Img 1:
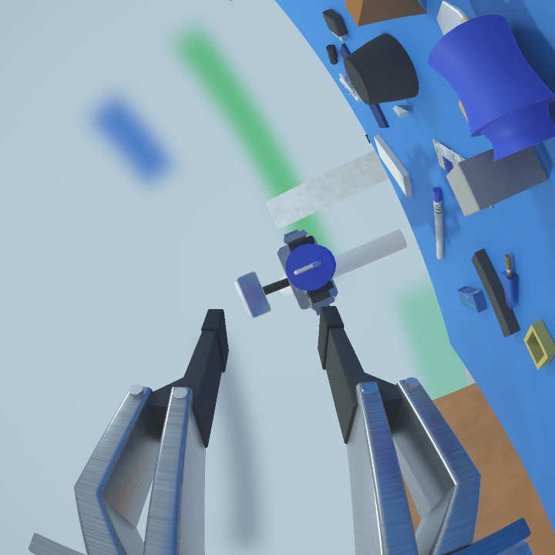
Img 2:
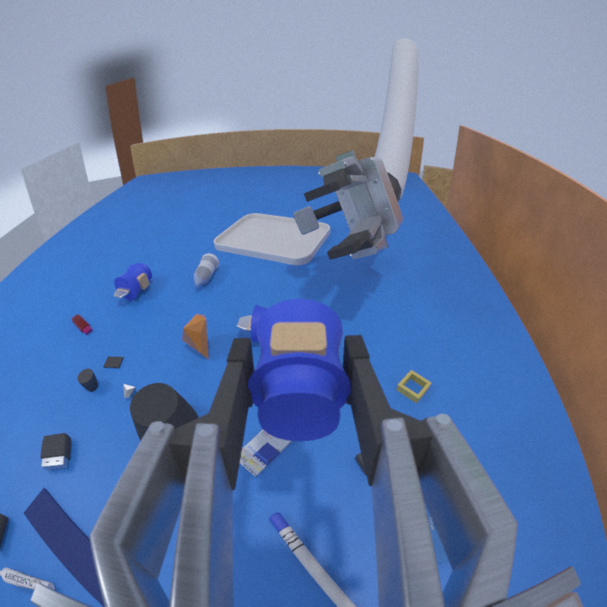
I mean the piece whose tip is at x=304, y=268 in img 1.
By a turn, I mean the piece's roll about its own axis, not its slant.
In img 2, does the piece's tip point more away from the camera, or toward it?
Away
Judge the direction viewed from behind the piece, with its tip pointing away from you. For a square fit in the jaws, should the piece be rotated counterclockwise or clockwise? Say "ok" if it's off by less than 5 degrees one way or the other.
ok
